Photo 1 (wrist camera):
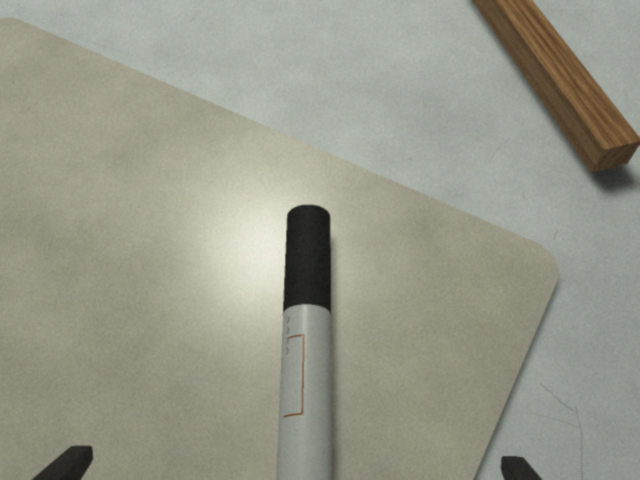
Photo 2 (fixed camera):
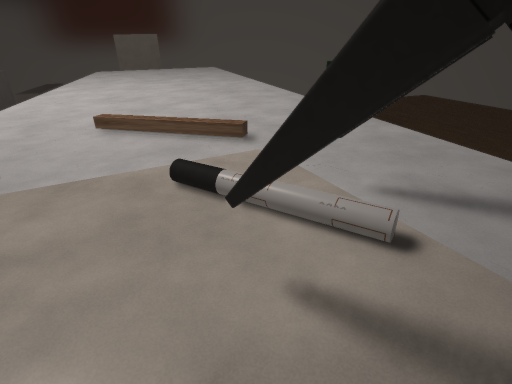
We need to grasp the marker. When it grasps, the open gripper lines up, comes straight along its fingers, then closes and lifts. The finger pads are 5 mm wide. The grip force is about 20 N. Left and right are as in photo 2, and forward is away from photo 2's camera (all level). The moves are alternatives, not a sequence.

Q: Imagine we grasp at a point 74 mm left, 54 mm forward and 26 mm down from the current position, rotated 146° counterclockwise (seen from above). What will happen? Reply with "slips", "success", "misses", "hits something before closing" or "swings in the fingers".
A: slips

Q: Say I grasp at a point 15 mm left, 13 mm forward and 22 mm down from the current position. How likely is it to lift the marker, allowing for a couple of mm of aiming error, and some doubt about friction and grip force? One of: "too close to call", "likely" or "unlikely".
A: too close to call

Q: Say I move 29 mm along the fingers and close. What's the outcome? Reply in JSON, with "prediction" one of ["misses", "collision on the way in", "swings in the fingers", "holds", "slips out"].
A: {"prediction": "holds"}

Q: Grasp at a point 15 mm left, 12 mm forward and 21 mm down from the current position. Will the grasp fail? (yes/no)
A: no

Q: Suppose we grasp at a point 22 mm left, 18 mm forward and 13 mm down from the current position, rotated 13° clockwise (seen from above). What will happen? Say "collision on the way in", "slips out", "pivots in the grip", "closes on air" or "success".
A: closes on air

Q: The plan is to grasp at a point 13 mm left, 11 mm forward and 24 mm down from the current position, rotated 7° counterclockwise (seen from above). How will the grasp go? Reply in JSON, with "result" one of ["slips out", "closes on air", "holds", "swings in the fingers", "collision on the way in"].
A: {"result": "holds"}

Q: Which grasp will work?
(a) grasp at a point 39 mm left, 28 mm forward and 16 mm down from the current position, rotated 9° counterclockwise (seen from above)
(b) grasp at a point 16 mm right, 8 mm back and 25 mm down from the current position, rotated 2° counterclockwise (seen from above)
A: (b)
